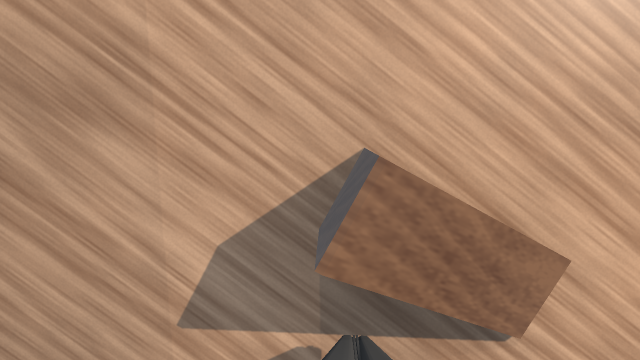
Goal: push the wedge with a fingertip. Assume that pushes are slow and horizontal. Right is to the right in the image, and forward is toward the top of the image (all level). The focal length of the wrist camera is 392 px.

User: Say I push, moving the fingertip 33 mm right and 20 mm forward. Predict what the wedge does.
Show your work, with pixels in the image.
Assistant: The push goes from (354, 352) to (472, 288).
In the image, it goes mostly right.
The center of mass is at (423, 239).
The push's line passes below the center of mass.
Pushing right, below the center of mass, turns it counterclockwise.
Answer: It slides, and turns counterclockwise by about 25° (seen from above).

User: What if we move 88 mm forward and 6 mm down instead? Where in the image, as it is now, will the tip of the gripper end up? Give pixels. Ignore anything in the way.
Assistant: (356, 46)
